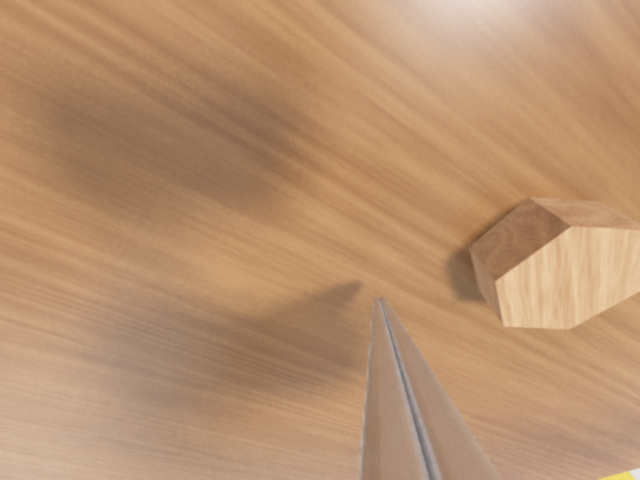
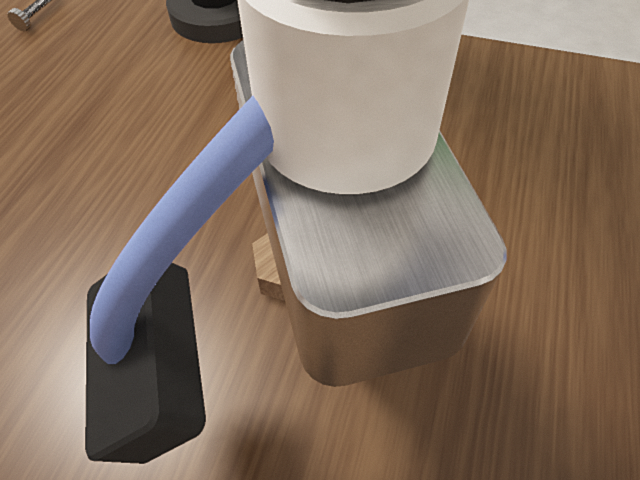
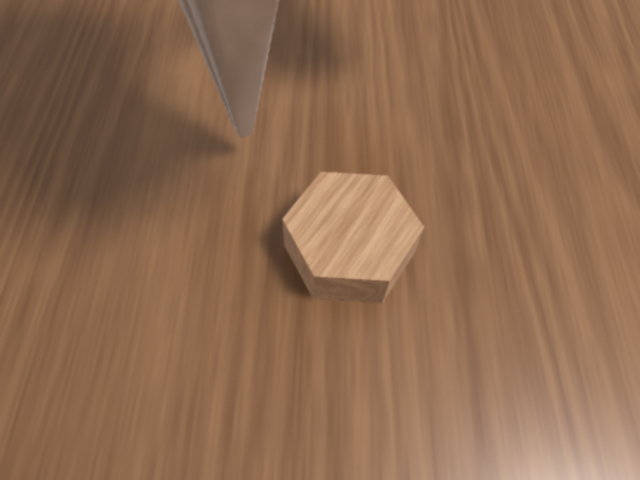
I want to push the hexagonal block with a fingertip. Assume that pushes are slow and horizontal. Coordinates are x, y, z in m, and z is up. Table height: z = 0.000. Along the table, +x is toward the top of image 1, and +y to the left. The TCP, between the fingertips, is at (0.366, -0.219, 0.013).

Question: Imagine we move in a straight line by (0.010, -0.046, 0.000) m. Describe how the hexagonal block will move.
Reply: It slides along with almost no turn.
